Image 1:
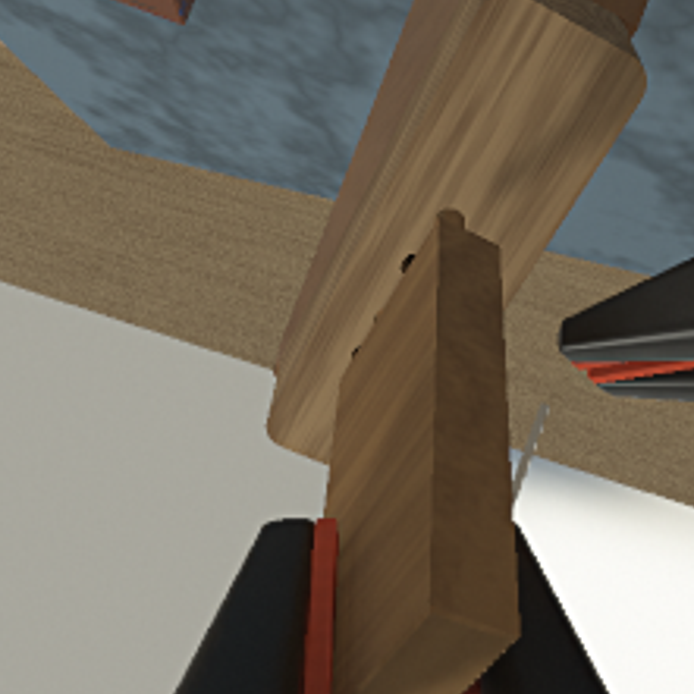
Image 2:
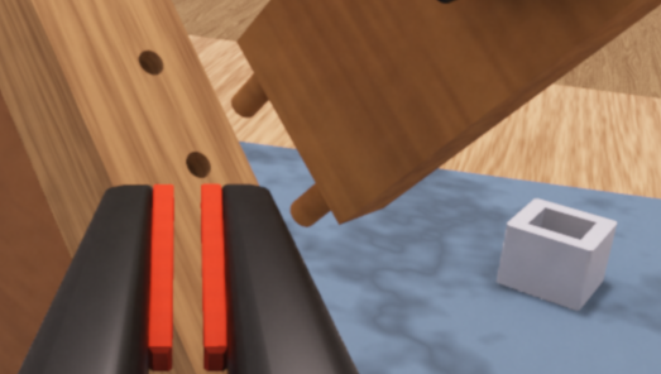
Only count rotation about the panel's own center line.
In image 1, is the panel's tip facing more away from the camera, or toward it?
Away

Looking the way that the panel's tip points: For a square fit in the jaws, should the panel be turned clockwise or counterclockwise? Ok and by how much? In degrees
27° counterclockwise

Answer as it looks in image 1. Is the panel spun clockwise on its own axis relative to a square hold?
Yes
